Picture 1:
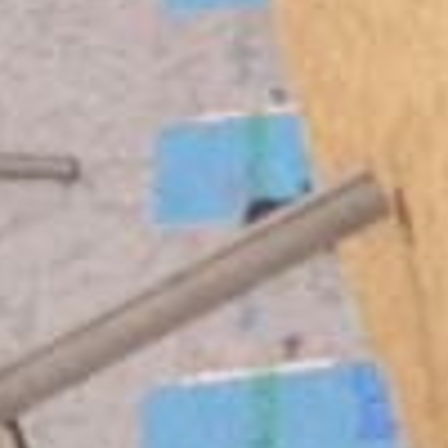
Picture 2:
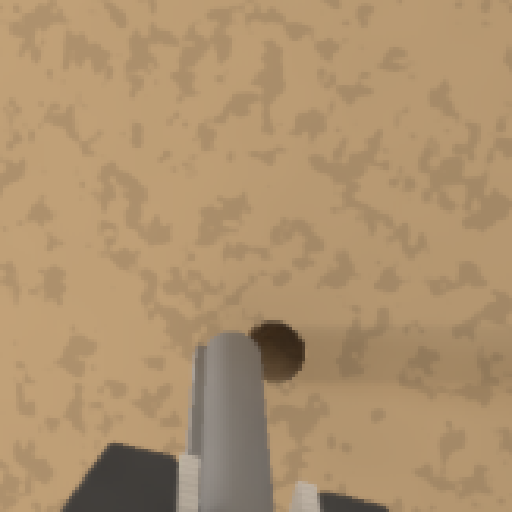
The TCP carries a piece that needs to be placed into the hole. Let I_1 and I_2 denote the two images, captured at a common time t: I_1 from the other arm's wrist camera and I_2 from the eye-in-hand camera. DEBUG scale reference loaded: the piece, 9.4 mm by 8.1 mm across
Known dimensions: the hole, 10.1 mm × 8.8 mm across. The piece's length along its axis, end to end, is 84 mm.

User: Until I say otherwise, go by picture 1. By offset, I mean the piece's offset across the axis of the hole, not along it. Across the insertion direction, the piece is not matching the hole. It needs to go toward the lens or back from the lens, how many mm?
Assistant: Back from the lens, 2 mm.

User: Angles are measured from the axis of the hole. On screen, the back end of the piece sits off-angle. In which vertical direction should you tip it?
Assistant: Up

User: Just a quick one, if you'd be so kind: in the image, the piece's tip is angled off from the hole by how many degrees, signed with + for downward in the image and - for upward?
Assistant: -13°

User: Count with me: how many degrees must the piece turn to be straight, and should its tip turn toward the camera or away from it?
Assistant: 10 degrees, away from the camera.

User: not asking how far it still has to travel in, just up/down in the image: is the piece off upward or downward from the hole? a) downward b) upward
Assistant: b
